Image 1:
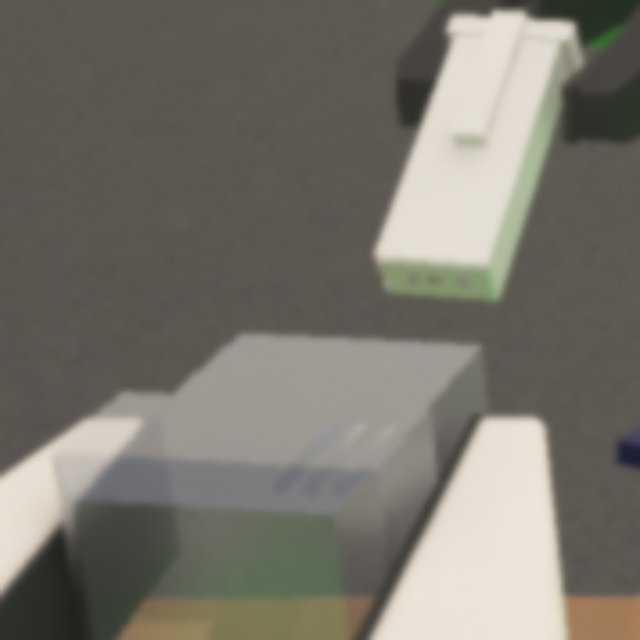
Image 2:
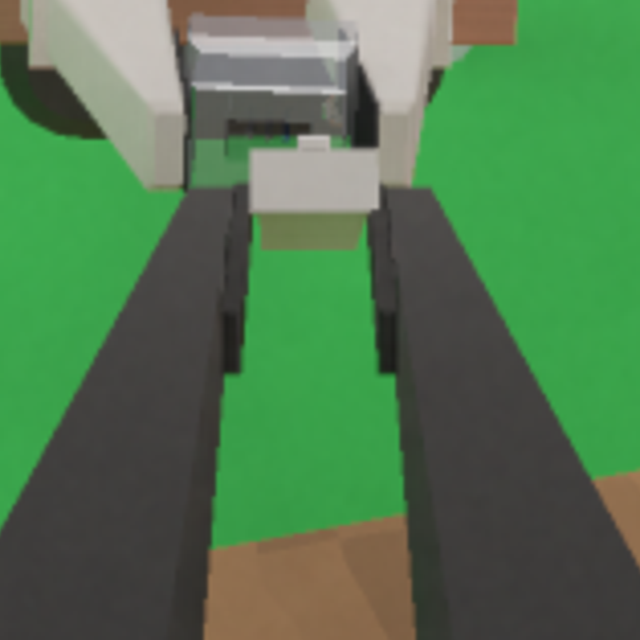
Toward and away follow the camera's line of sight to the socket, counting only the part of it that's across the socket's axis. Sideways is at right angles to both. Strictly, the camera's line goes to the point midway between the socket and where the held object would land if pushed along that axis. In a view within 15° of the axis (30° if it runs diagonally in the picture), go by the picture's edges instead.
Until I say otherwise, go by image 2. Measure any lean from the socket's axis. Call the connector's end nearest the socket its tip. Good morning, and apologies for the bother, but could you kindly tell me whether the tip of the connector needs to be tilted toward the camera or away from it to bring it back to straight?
Toward
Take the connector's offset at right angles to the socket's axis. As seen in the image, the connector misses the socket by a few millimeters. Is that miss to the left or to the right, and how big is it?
To the right, 4 mm
